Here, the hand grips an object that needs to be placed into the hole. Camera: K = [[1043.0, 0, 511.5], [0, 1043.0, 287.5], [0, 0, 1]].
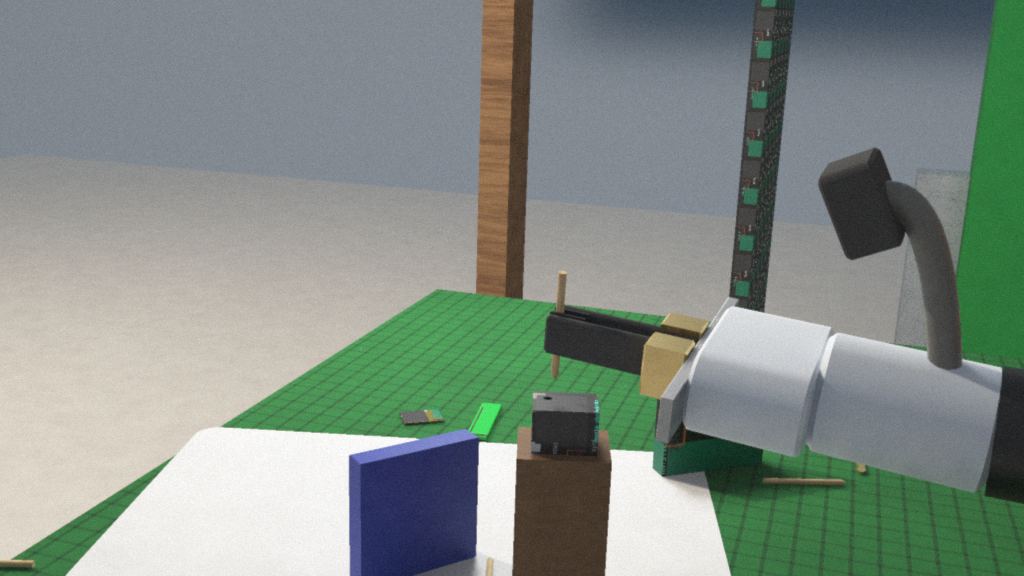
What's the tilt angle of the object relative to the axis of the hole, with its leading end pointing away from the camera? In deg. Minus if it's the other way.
8.8
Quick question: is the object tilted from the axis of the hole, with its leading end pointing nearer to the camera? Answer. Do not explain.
No
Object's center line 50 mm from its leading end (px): (561, 288)
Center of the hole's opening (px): (547, 398)
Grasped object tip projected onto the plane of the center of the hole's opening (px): (553, 397)
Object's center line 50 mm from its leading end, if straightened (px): (558, 283)
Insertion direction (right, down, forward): [-0.03, 0.96, 0.26]
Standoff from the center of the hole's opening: 10.7 mm
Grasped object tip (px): (554, 377)
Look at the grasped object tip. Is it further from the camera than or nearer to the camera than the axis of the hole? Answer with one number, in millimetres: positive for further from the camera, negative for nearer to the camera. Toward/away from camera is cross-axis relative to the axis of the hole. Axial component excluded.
1.7
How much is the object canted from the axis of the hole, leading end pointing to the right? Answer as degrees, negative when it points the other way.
-1.7
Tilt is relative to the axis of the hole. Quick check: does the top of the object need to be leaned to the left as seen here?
Yes.
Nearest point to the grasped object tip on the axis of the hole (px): (548, 378)
